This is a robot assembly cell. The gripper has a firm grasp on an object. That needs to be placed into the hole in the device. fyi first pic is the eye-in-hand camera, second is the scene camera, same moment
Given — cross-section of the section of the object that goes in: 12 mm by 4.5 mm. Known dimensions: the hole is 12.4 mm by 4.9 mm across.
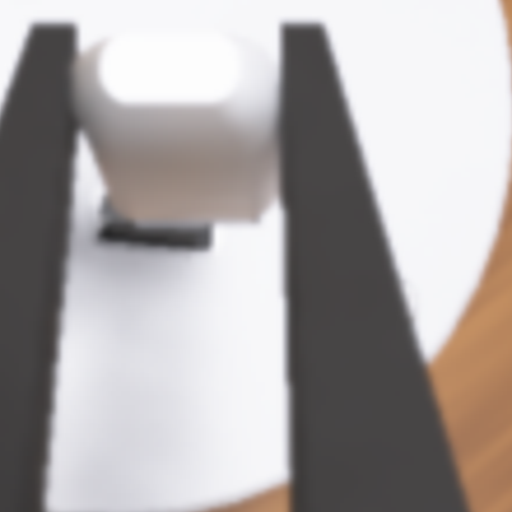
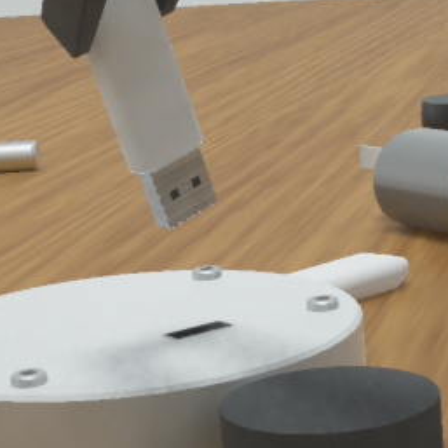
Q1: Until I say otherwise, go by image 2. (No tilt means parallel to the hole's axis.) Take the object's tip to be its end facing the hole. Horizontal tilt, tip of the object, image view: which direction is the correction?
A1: Left
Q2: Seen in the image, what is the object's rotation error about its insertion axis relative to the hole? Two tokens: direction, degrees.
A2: anticlockwise 4.1
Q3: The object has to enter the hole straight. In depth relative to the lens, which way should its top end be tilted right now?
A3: Away from the lens
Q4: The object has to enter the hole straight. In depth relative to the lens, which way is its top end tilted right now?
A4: Toward the lens
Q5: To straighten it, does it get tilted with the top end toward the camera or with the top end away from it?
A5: Top away
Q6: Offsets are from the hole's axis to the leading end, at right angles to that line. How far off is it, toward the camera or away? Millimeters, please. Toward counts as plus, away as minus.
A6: +2.3 mm
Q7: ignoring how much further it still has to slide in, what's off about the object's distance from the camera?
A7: it's too close
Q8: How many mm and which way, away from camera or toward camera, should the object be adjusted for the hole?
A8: 2.3 mm away from the camera.
